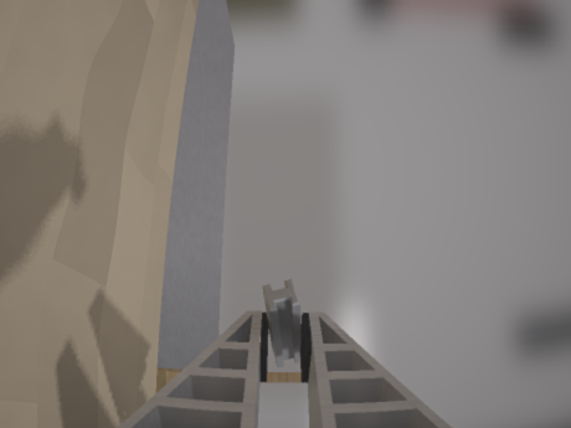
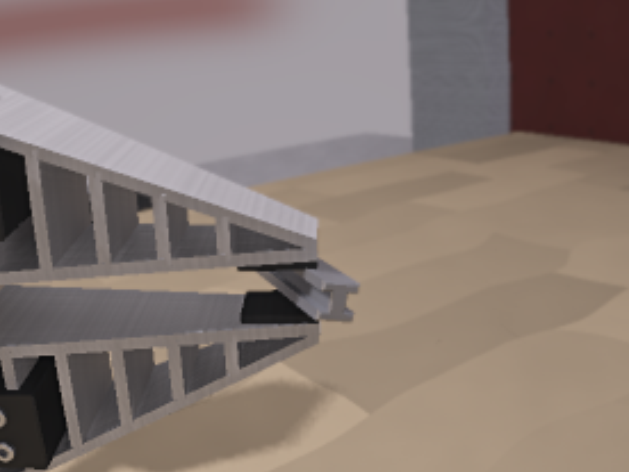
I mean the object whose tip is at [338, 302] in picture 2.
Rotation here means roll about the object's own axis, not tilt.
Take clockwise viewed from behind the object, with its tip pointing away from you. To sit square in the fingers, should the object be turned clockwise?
yes

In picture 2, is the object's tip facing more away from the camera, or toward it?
toward
